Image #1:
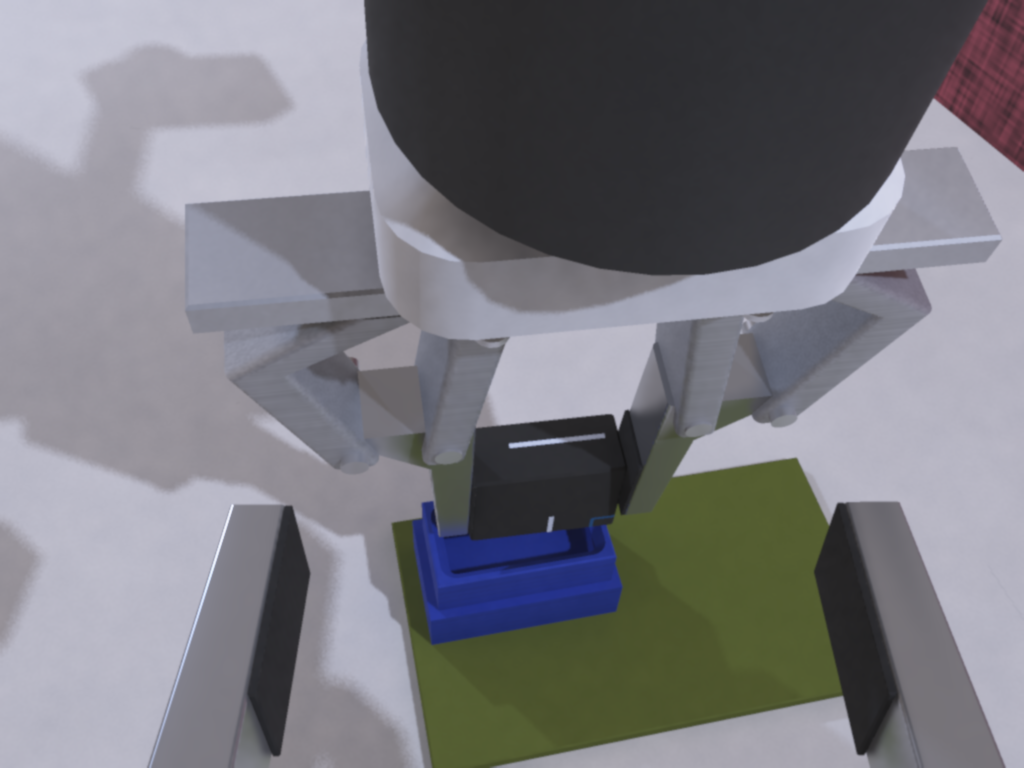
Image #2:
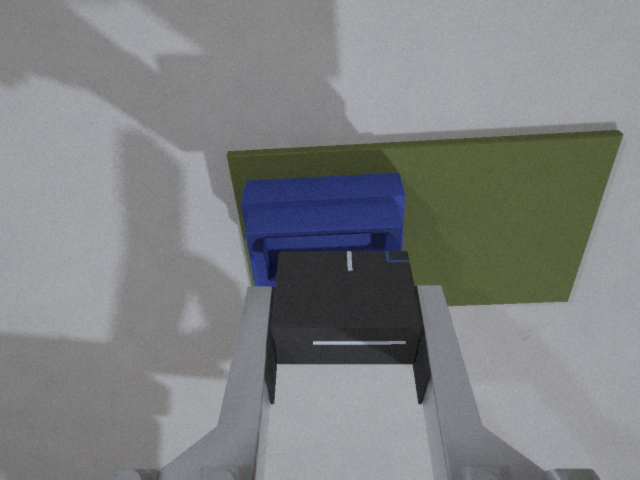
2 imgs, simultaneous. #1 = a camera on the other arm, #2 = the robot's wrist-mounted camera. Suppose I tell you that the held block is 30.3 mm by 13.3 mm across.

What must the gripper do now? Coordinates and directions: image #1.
Swing the held block's back end 3 degrees away from the viewer, pivoting on its leading end. Roll it 3 degrees anticlockwise, as seen from its back end. Move the held block 3.6 mm to the left and 3.0 mm toward the viewer. Then slide it straight in.
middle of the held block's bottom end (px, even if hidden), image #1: (537, 505)
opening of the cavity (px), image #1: (517, 528)
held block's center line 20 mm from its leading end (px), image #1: (544, 454)
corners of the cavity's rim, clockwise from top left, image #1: (439, 511), (580, 489), (597, 545), (451, 570)
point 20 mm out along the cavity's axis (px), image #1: (522, 475)
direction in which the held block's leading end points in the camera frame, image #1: [-0.05, 0.59, 0.80]
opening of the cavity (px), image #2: (325, 263)
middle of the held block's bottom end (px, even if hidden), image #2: (342, 270)
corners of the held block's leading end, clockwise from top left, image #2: (281, 251), (405, 251), (400, 287), (284, 288)
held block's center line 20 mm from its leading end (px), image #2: (345, 336)
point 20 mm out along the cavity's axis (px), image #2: (325, 322)
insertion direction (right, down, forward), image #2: [0.01, -0.59, 0.80]
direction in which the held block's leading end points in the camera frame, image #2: [0.01, -0.64, 0.77]
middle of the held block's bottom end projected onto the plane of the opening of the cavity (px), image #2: (342, 257)
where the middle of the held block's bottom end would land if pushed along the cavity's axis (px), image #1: (535, 518)
